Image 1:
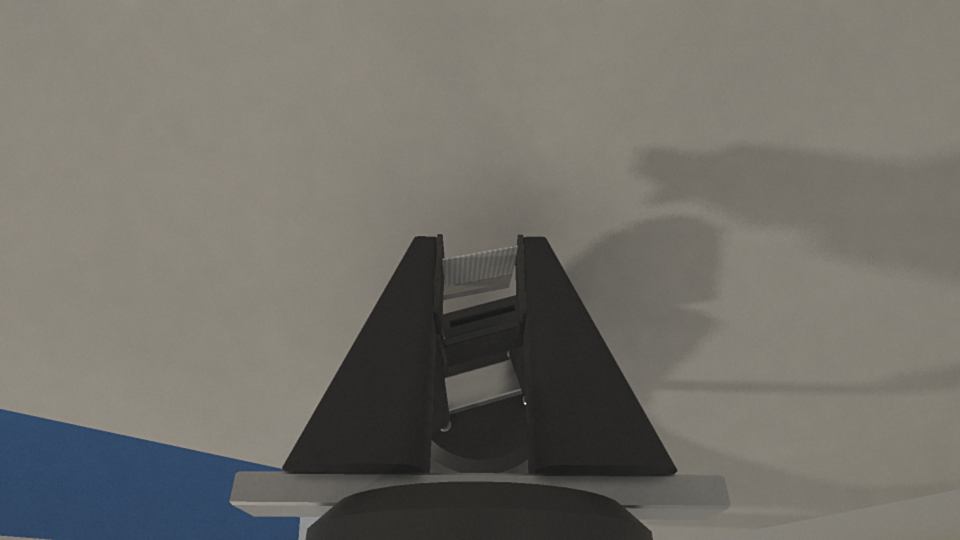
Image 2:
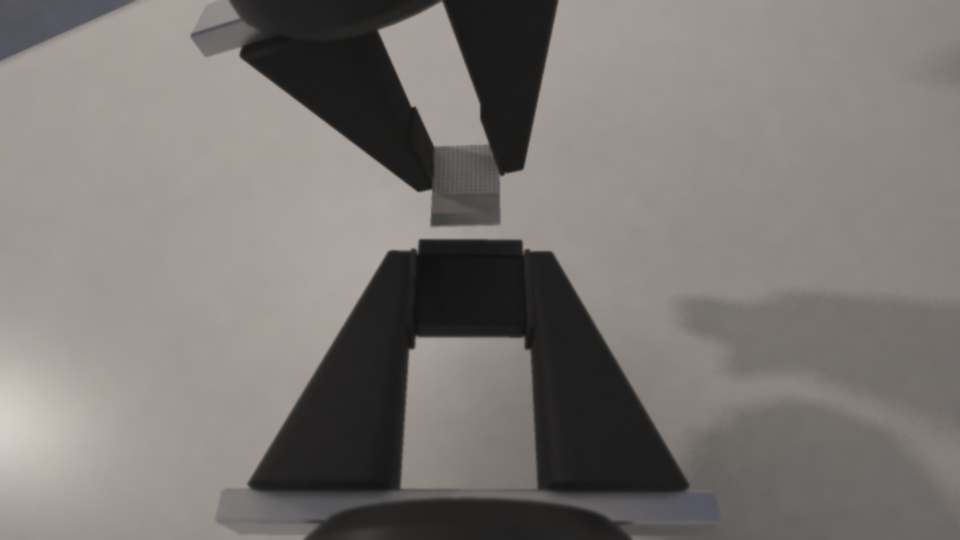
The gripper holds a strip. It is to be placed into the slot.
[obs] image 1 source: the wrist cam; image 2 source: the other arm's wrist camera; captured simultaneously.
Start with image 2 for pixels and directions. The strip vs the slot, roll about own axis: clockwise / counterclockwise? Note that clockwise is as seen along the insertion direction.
clockwise

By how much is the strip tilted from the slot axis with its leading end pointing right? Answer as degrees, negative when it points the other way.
0

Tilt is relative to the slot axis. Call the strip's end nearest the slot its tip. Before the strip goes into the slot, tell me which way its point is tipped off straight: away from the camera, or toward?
Away

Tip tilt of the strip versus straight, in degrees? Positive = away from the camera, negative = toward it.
+7°

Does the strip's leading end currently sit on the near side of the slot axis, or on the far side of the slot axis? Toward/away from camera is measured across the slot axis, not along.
far side

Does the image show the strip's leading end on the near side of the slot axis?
no

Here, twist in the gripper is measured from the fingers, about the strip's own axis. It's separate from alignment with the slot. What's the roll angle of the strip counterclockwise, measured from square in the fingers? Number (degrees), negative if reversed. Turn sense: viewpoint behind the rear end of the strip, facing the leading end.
13
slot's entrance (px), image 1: [483, 315]
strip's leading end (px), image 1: [476, 292]
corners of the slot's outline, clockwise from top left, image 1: [450, 321], [514, 304], [516, 309], [451, 326]
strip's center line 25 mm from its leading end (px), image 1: [480, 255]
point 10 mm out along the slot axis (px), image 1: [484, 300]
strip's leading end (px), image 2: [465, 225]
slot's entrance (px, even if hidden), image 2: [470, 247]
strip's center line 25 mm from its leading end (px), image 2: [466, 151]
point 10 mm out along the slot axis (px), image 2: [470, 216]
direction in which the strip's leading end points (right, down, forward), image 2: [0.00, 0.89, -0.45]
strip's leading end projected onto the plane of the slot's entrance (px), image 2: [465, 254]
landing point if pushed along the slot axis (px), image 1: [475, 307]
